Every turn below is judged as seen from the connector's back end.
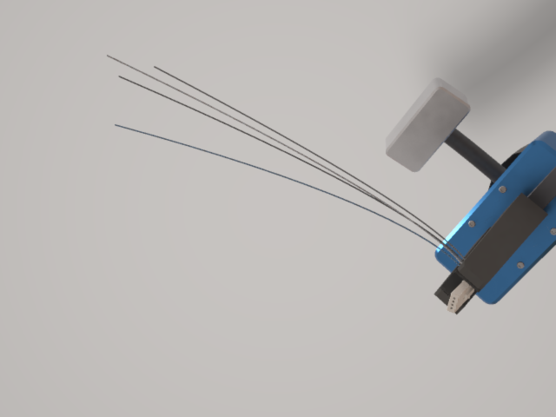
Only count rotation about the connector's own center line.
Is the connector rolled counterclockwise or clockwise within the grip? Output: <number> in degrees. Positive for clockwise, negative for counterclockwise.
23
